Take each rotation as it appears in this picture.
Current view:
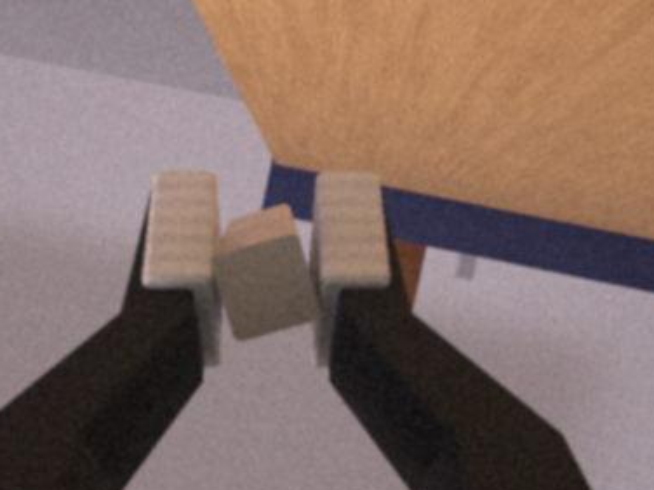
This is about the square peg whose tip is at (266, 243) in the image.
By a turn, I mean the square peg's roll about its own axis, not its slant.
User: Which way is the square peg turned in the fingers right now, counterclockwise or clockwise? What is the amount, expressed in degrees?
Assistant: 16.4 deg counterclockwise
